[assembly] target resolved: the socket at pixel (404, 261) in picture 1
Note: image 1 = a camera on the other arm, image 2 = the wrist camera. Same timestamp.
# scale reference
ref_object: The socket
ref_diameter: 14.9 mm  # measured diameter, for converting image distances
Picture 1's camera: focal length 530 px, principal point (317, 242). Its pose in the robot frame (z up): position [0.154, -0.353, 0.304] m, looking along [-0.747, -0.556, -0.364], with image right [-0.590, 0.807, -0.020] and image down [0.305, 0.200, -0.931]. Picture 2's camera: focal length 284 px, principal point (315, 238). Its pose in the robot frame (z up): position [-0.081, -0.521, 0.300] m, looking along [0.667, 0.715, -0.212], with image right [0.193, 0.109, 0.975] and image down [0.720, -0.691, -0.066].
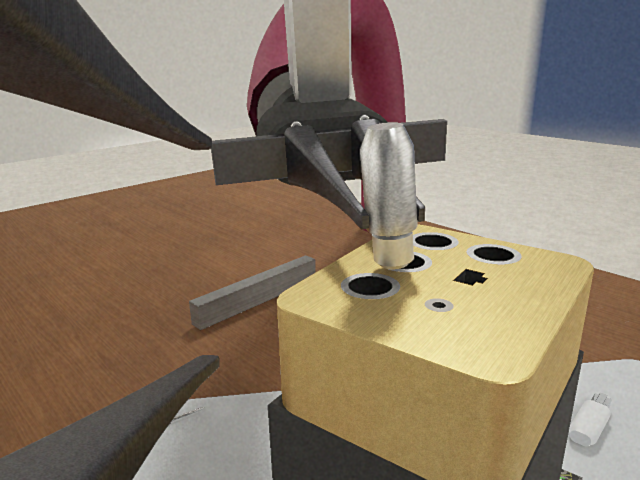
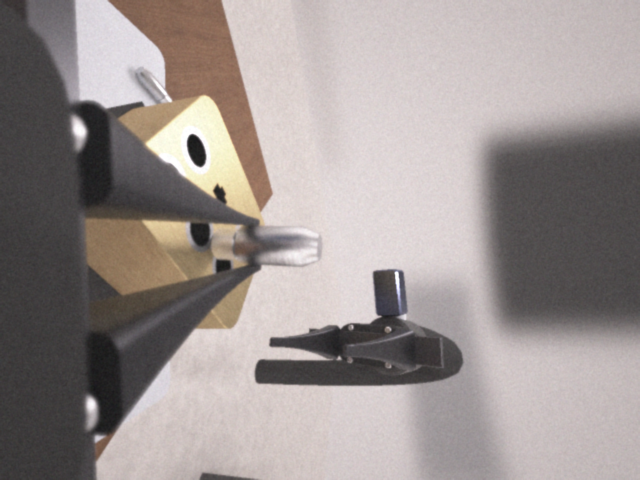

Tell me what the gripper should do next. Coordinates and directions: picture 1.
Swing the gripped round plug's tail end 5° right, pivoting on its leading end. Move the gripped round plug 3.8 mm right and 8.8 mm to the far side. Then slide it straight in.
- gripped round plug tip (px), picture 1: (394, 263)
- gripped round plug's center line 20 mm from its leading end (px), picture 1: (390, 210)
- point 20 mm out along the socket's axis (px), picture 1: (406, 209)
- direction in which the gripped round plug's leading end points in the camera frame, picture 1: [0.11, 0.92, 0.38]
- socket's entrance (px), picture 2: (200, 229)
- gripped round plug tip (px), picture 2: (216, 243)
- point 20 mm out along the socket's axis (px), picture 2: (242, 226)
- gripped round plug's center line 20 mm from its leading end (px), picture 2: (256, 245)
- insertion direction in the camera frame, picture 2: [-0.98, 0.07, 0.21]
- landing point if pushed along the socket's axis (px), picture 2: (210, 244)
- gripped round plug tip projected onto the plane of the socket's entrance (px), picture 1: (393, 270)
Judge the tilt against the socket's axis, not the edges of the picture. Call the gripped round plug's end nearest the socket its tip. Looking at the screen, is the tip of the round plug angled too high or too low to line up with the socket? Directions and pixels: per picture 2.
Too high
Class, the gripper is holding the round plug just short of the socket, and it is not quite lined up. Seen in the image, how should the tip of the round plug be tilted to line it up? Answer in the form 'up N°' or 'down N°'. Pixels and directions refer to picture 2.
down 5°
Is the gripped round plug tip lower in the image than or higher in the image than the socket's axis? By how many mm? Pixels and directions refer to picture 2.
6.8 mm lower
